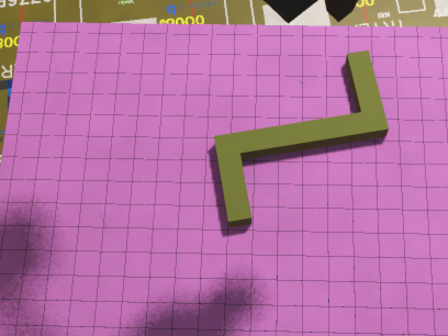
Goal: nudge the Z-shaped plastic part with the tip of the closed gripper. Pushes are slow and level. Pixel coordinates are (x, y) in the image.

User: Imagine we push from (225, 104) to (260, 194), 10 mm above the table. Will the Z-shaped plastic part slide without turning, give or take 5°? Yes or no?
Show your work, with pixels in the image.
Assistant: In the image, it goes mostly down.
The center of mass is at (300, 136).
The push's line passes left of the center of mass.
Pushing down, left of the center of mass, turns it counterclockwise.
Answer: No
